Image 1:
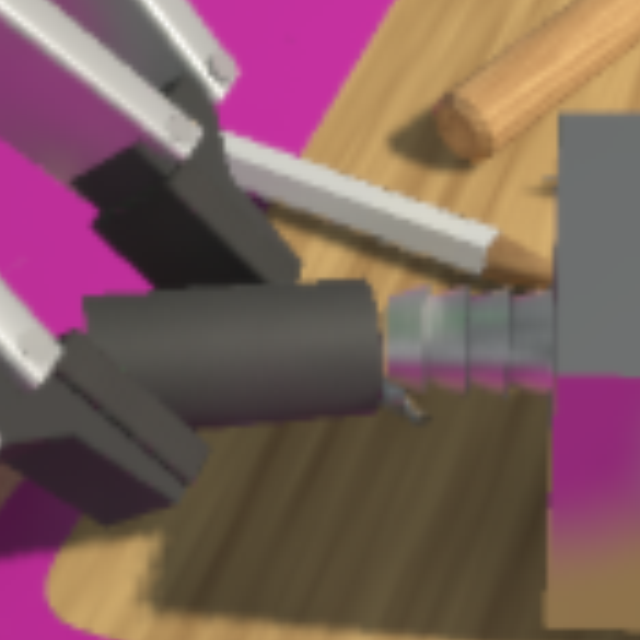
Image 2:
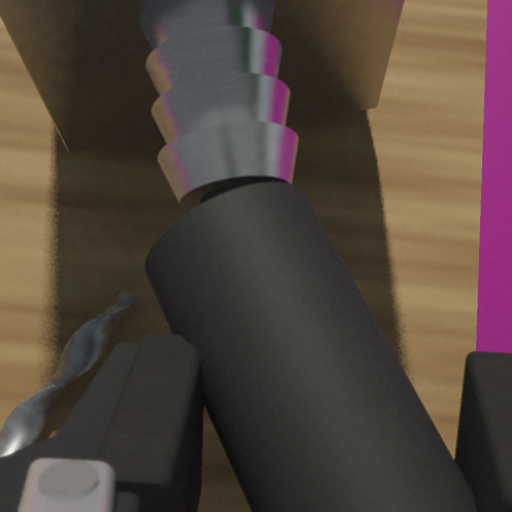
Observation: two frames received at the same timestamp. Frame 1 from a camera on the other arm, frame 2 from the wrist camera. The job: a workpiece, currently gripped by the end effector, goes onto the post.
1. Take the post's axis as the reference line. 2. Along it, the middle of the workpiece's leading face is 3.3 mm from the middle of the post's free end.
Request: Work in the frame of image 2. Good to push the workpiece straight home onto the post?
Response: Not yet. Tilt the workpiece's rear end 16.3 degrees left and 10.0 degrees to the far side, pivoting on its leading end. Move the workpiece 0.002 m right and 0.003 m to the near side. Then slide it straight on.
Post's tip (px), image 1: (389, 339)
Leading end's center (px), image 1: (369, 345)
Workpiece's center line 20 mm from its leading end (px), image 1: (231, 356)
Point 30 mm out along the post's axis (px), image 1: (183, 333)
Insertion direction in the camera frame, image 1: [1.00, 0.03, -0.04]
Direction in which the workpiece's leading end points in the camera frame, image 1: [0.96, -0.07, 0.28]
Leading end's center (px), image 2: (227, 234)
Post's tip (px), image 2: (235, 196)
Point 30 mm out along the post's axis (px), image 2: (278, 472)
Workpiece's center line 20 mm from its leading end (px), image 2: (304, 388)
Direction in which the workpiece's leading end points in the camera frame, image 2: [-0.45, -0.76, 0.46]
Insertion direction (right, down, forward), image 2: [-0.18, -0.92, 0.36]
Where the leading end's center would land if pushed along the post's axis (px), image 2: (223, 207)
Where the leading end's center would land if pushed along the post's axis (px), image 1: (391, 346)
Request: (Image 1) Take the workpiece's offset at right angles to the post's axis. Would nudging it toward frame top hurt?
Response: No
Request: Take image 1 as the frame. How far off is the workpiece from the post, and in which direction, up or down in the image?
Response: 1 mm down
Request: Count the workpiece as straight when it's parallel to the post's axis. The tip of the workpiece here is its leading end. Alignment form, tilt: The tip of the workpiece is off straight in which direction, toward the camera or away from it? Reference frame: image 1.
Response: The tip is off straight by 18.2° away from the camera.
